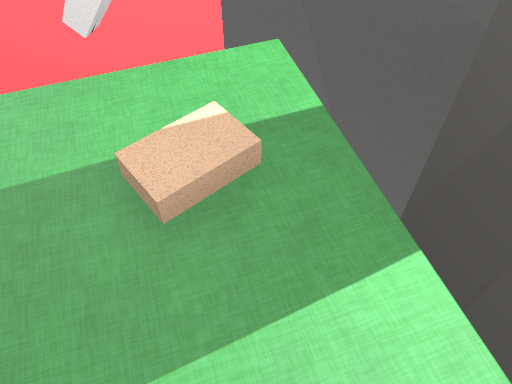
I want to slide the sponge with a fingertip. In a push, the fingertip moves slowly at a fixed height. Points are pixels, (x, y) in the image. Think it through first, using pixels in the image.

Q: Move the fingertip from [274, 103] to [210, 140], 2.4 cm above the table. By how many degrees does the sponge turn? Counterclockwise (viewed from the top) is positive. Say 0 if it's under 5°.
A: Center of mass: [190, 158]
Looking along the push, its line passes 0.1 cm left of the center of mass.
That leaves almost no lever to turn it.
Answer: 0
